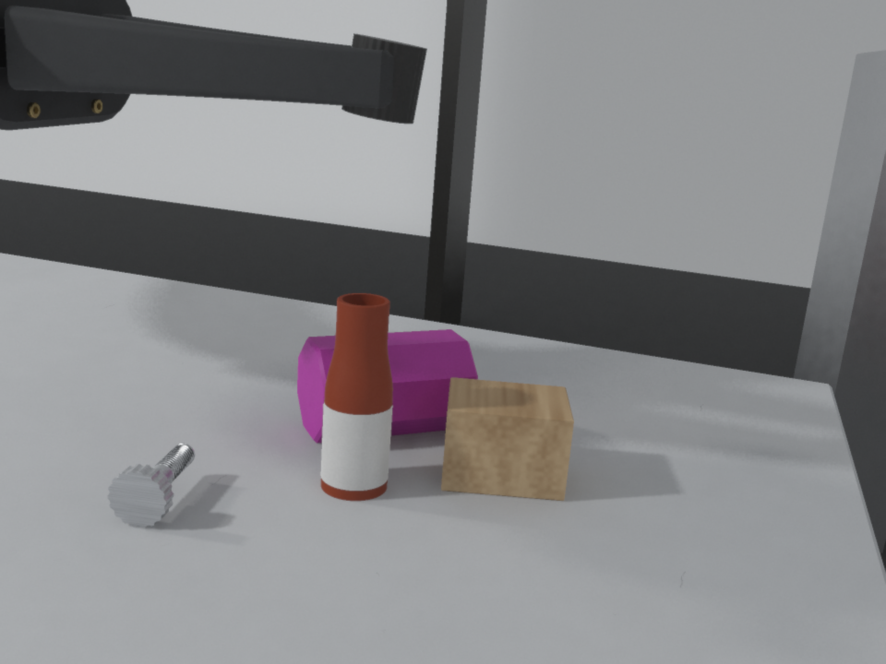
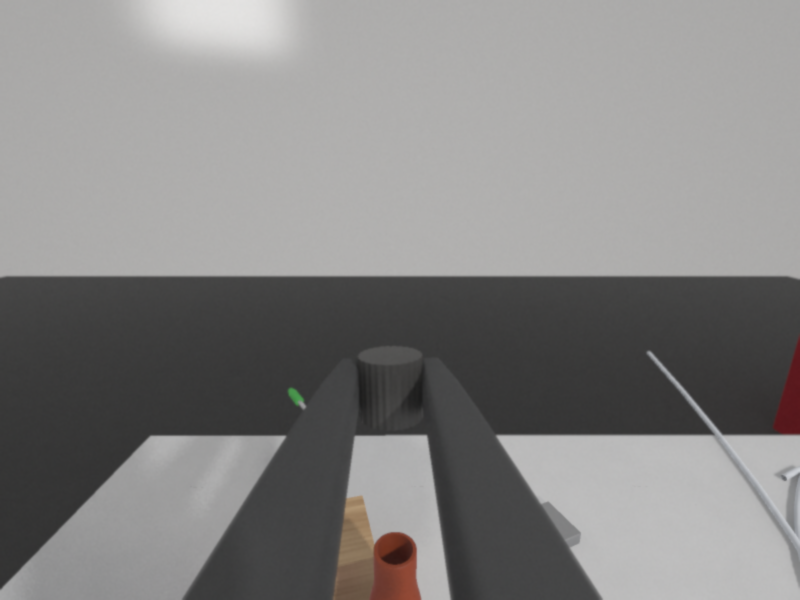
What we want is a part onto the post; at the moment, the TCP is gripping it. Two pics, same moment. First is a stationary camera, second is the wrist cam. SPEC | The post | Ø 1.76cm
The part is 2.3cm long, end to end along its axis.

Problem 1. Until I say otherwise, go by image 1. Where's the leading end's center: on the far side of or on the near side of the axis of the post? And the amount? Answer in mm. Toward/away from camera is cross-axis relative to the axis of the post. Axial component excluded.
Far side, 0.8 mm
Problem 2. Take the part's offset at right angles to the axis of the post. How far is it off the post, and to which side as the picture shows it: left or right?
1.4 mm to the right
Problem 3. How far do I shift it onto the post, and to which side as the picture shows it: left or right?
1.4 mm to the left
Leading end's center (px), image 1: (377,116)
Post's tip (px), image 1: (363,299)
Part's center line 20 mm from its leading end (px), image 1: (388,51)
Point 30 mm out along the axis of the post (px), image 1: (368,210)
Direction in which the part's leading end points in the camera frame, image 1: [-0.20, 0.93, 0.30]
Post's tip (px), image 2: (395,548)
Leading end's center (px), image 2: (391,416)
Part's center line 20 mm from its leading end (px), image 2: (390,363)
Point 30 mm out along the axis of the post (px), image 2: (395,486)
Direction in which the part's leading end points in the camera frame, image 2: [0.02, 0.99, 0.16]
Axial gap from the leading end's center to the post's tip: 59.9 mm
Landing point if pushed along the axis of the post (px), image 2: (392,546)
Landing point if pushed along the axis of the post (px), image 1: (367,299)
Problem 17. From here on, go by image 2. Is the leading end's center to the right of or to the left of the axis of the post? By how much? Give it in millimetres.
Left, 1.2 mm
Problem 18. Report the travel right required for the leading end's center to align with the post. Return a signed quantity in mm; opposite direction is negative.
1.2
